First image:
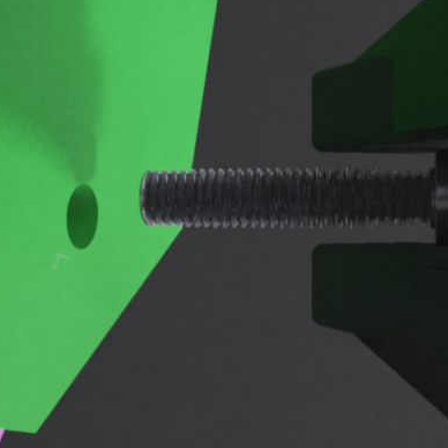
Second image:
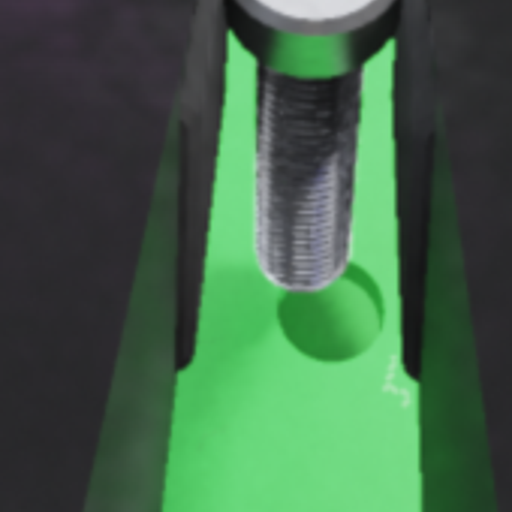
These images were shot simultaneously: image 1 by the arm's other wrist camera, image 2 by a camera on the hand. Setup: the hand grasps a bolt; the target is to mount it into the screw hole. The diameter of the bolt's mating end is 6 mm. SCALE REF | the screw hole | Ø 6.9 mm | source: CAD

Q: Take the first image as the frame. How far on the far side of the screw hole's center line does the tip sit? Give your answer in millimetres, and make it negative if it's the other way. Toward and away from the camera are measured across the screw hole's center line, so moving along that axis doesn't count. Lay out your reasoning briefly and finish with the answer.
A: The first image: tip at (146, 197), screw hole at (82, 216)
The second image: tip at (302, 250), screw hole at (330, 309)
Let g be the gap along the axis, d the offset away from the first image's camera, and s the offset downward in the first image
s ≈ -2.3 mm
In the first image it looks 6.4 mm out along the axis: 0.87 g + 0.48 d + 0.01 s = 6.4
In the second image it looks 3.1 mm out along the axis: 0.29 g + 0.95 d + 0.14 s = 3.1
Solving: g = 6.5 mm, d = 1.6 mm
So: 1.6

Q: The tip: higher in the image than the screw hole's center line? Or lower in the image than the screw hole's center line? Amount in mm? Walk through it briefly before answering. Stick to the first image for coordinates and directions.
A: Tip at (146, 197), screw hole at (82, 216)
Gap along the axis ≈ 6.5 mm
Pushed straight in, it lands at (91, 195)
Its miss has a component of 21.6 px toward the top of the picture
Scale that way ≈ 9.54 px/mm
Offset = 21.6 / 9.54 = 2.3 mm
So: 2.3 mm higher

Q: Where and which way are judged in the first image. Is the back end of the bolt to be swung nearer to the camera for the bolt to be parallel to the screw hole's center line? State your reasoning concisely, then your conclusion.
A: If it were straight, the bolt would be seen about 65° from end-on
It's seen about 74° from end-on
Its back end leans 74 - 65 = 9° further from the camera, so its tip points nearer to the camera
So: Yes

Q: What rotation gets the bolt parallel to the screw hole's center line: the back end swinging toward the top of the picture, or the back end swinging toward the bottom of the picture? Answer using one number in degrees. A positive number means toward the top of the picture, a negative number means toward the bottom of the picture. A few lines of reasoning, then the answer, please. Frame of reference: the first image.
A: Tip at (146, 197)
20 mm back along its center line: (344, 197)
If it were straight, that would be at (339, 206)
The difference has a component of 9.6 px toward the top of the picture
At about 10.5 px/mm, that's 9.6 / 10.5 = 0.9 mm
Its back end leans asin(0.9 / 20) = 3° that way, so its tip points toward the bottom of the picture
So: -3
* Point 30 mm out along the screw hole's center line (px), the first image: (372, 233)
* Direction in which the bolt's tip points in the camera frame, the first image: [-0.96, 0.00, 0.27]
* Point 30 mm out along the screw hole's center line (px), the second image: (368, 143)
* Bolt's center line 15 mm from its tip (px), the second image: (307, 128)
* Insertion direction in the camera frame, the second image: [-0.04, 0.46, 0.89]
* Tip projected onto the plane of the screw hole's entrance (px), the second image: (296, 281)

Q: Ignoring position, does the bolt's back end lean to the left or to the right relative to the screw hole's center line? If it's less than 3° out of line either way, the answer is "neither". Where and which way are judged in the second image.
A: Left

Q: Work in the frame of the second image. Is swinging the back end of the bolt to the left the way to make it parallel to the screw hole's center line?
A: No

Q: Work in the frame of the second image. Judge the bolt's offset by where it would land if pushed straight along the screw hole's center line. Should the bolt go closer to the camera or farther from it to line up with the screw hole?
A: Closer

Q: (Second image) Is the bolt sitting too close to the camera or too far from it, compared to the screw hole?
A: Too far
